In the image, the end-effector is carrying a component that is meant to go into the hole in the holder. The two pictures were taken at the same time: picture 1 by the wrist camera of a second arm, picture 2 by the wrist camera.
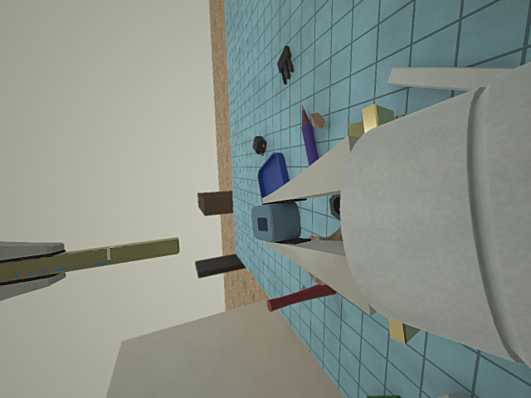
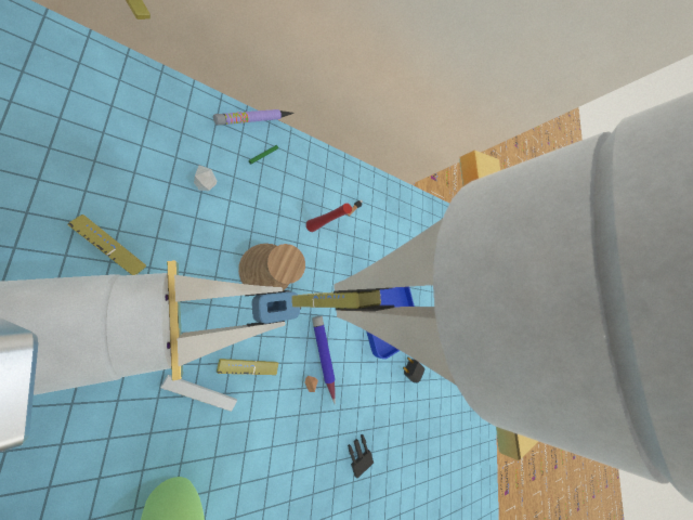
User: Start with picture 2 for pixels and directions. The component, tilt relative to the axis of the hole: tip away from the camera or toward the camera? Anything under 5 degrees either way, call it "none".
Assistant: none
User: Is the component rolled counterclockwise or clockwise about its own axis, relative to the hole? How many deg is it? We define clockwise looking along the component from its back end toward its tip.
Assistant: 0 degrees
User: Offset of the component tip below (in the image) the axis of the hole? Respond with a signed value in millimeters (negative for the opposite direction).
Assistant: -5.1
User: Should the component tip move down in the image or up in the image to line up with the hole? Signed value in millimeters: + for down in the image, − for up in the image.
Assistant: 5.1
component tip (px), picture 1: [179, 244]
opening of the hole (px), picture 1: [262, 224]
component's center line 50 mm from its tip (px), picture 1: [65, 261]
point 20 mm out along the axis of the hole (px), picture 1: [232, 228]
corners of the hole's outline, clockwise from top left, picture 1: [257, 217], [266, 217], [268, 232], [258, 230]
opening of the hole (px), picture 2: [277, 306]
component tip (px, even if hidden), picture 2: [301, 300]
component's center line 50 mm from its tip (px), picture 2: [342, 299]
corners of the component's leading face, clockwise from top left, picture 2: [292, 296], [310, 294], [310, 303], [293, 305]
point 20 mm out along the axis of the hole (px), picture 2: [286, 306]
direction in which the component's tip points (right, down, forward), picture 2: [-0.58, 0.13, 0.80]
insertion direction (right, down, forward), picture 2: [-0.57, 0.12, 0.81]
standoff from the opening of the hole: 51.5 mm
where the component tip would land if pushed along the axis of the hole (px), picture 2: [275, 300]
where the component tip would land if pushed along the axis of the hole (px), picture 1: [263, 232]
